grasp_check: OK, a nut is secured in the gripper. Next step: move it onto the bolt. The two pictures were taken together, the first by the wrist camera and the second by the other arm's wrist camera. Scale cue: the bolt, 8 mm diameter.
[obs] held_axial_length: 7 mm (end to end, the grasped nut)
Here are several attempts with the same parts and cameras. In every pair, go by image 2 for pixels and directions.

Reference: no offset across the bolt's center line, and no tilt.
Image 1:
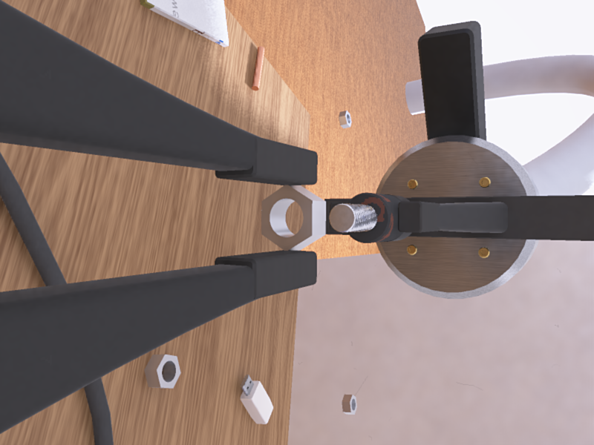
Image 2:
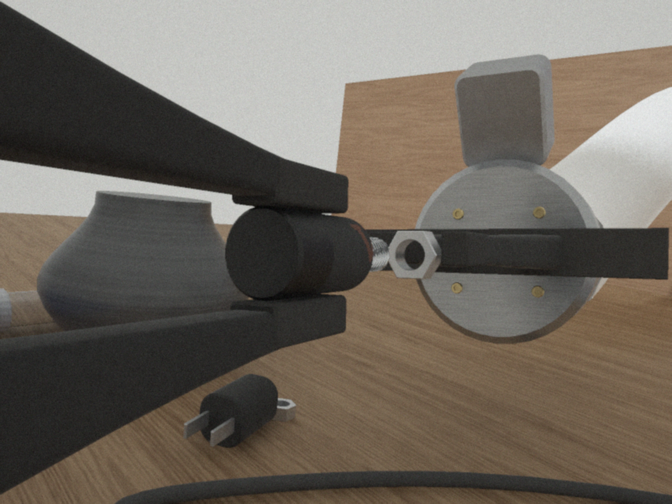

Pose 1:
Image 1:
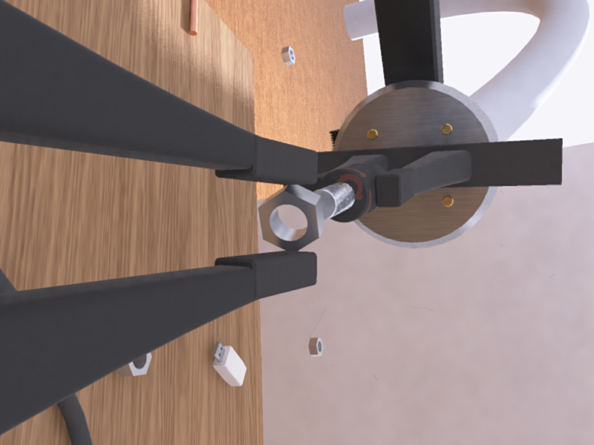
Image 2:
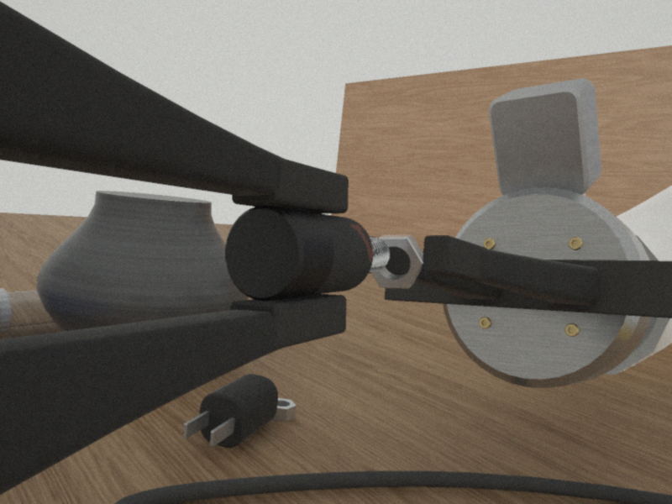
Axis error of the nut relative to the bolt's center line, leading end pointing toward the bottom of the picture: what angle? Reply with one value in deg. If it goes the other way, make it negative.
8
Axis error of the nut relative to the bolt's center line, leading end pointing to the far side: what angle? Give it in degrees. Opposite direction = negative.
-11
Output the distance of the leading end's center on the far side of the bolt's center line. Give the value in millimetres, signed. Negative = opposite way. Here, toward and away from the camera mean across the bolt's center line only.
0
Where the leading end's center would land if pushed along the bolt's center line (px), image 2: (374, 263)
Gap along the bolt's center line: 12 mm
